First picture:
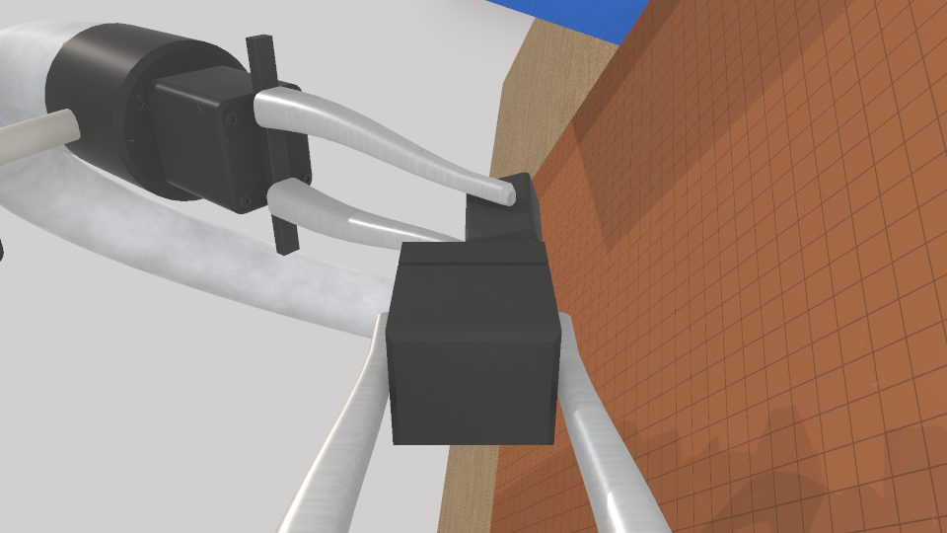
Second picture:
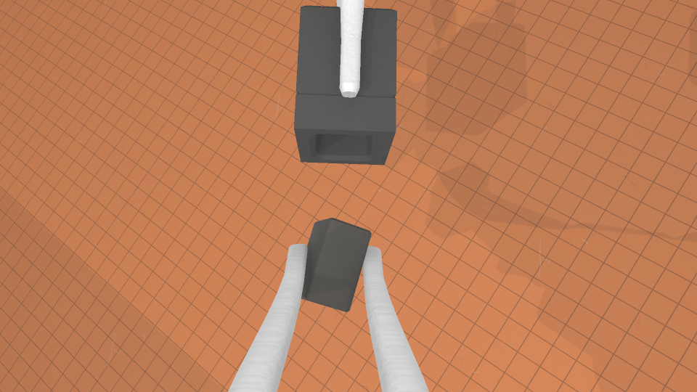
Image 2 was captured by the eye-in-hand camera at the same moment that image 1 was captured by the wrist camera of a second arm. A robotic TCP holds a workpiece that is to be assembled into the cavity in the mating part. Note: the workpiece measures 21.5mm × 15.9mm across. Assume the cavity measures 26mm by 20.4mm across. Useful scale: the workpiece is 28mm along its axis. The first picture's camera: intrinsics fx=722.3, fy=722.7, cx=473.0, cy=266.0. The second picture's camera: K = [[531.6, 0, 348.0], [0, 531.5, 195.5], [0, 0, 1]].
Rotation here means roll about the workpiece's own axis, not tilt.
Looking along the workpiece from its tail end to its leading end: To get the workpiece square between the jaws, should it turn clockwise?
No
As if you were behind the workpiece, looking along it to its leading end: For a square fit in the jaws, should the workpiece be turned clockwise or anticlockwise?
Anticlockwise
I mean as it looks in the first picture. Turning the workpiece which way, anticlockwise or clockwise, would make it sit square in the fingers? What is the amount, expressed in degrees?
18° clockwise
